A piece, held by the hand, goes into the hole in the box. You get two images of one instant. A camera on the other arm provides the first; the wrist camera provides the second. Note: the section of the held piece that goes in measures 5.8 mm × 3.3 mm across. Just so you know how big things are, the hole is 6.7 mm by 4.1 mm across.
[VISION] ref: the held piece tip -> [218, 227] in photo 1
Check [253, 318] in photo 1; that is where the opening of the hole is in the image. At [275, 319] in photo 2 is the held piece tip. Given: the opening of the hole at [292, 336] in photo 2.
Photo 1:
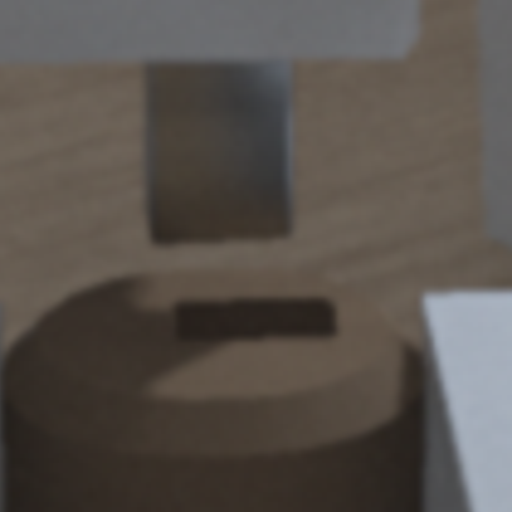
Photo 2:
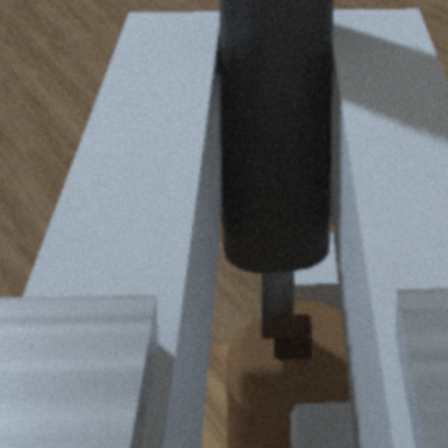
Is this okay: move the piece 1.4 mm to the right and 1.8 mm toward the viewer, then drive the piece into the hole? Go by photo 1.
No. Twist the piece 5° clockwise, as seen from its tail end. Then make that move, and slide it straight in.
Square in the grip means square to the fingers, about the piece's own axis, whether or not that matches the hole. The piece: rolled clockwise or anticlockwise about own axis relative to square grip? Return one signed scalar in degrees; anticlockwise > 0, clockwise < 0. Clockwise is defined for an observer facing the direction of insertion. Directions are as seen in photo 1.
5
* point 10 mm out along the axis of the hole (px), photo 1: [252, 81]
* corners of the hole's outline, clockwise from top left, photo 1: [171, 299], [333, 296], [339, 338], [170, 341]
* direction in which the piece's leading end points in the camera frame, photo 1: [0.00, 0.98, 0.21]
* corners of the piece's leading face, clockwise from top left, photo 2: [256, 300], [288, 298], [294, 338], [261, 340]
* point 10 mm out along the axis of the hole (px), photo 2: [292, 250]
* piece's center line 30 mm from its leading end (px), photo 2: [275, 42]
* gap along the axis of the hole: 3.2 mm
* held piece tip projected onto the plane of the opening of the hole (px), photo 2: [275, 346]
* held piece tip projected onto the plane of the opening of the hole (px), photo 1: [219, 301]
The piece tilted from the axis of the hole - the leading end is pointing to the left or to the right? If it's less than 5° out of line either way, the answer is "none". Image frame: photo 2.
none
